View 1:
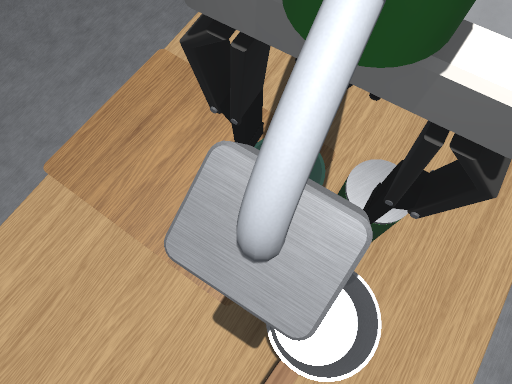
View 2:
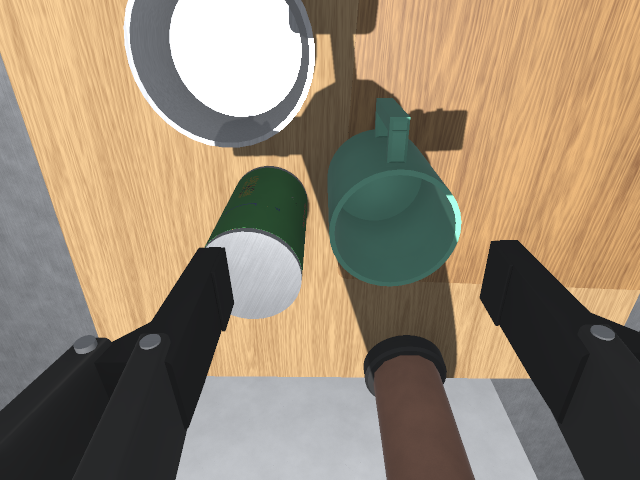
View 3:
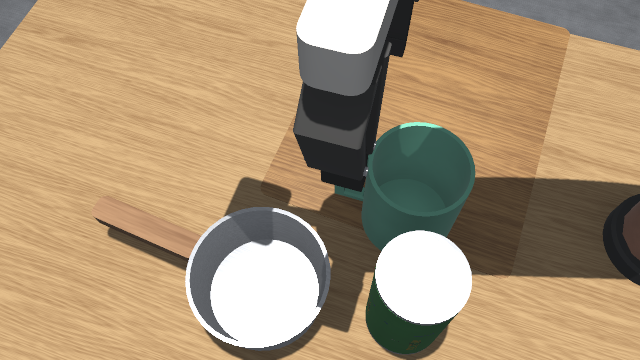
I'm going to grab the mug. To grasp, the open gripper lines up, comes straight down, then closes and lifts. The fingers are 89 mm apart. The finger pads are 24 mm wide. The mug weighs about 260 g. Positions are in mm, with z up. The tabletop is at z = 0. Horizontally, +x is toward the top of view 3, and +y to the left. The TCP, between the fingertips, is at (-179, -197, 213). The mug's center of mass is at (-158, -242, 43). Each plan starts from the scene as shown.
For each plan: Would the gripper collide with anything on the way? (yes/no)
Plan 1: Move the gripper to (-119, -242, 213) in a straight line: no
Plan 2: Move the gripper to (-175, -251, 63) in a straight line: yes
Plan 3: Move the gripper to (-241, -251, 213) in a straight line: no
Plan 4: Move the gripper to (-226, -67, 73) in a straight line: no
